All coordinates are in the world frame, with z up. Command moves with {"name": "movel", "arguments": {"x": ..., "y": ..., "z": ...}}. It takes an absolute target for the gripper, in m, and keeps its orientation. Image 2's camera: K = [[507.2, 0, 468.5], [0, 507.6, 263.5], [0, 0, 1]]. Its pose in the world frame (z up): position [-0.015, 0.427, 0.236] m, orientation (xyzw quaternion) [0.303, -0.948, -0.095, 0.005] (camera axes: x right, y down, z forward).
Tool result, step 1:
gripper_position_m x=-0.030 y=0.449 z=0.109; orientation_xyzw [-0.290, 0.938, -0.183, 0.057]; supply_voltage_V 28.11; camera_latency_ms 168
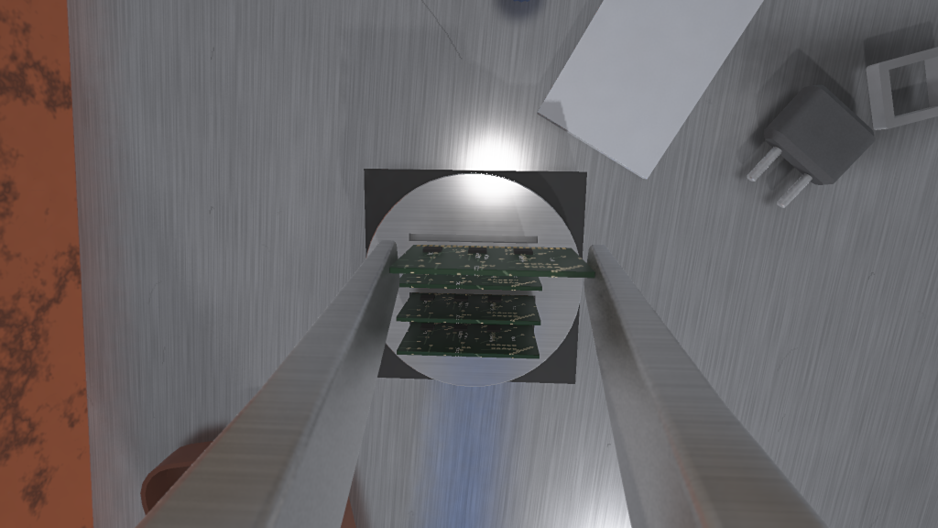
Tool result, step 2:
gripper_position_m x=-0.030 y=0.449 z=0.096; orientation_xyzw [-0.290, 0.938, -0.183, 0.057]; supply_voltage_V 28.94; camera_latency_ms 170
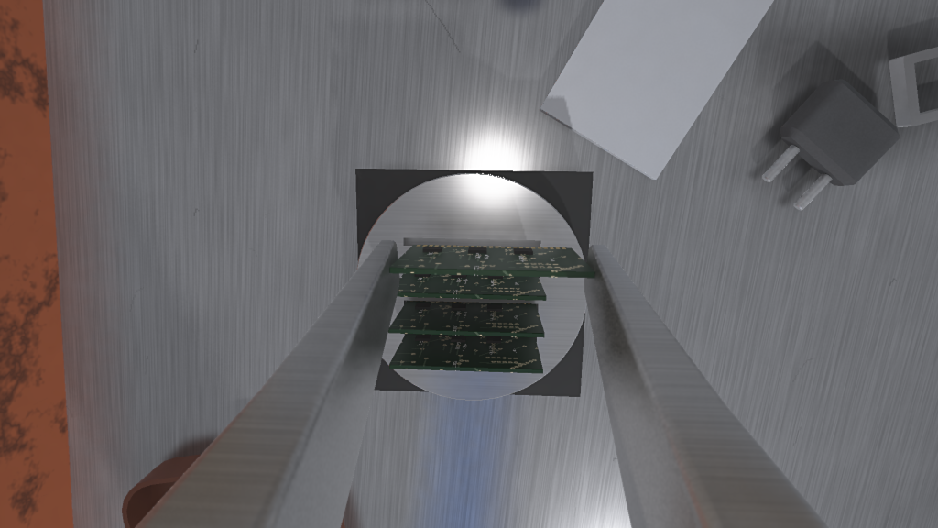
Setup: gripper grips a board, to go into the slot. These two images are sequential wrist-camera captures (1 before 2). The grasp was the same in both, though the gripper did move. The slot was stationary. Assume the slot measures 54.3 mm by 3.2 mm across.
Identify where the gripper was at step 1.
x=-0.030 y=0.449 z=0.109
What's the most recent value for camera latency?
170 ms
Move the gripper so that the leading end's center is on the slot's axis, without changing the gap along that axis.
{"name": "movel", "arguments": {"x": -0.025, "y": 0.456, "z": 0.096}}
